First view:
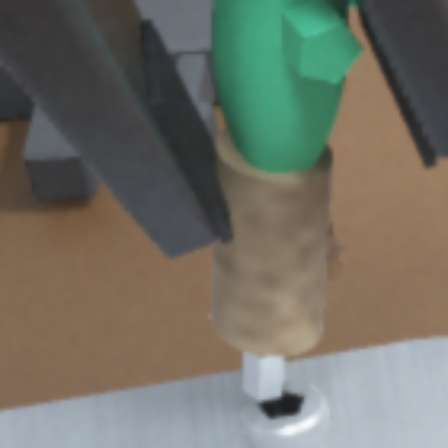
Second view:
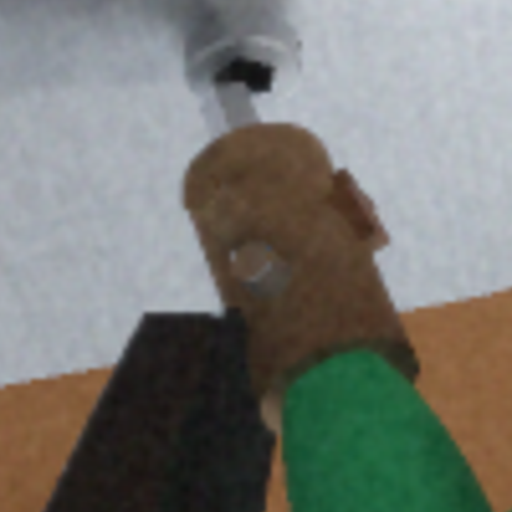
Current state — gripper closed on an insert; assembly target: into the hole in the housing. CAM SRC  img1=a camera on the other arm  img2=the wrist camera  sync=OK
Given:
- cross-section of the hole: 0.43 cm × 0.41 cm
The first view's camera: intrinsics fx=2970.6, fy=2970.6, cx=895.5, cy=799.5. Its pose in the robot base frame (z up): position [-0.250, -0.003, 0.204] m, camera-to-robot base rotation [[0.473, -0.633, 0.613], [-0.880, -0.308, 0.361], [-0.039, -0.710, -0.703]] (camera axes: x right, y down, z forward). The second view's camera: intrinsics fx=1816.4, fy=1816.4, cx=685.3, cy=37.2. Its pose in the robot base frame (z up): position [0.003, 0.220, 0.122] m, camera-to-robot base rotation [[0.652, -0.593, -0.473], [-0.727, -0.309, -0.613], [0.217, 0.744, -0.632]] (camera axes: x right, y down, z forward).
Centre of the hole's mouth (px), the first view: (282, 405)
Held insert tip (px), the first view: (263, 390)
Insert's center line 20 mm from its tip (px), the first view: (272, 207)
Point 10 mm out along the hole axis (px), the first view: (262, 318)
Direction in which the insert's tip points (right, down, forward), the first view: [-0.18, 0.74, 0.65]
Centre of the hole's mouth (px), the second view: (245, 78)
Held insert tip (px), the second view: (225, 98)
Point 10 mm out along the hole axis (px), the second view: (254, 189)
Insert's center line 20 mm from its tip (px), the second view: (313, 317)
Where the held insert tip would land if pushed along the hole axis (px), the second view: (224, 78)
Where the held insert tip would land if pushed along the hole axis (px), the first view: (266, 405)
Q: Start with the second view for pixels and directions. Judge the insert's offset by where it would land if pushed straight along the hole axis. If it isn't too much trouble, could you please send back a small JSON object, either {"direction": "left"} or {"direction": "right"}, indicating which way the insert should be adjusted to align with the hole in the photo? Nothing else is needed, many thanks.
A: {"direction": "right"}
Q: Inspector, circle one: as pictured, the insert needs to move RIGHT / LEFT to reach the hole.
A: Right
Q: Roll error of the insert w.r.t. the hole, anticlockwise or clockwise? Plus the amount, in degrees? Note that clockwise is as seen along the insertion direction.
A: Hard to tell from this view: probably between 3 degrees anticlockwise and 35 degrees anticlockwise. A closer look or another angle would help.
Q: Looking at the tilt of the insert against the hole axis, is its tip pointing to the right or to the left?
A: Left
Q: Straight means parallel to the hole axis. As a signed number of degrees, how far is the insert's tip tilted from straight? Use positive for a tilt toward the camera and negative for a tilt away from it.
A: -2°
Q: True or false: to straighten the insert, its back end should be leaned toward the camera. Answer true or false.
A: false
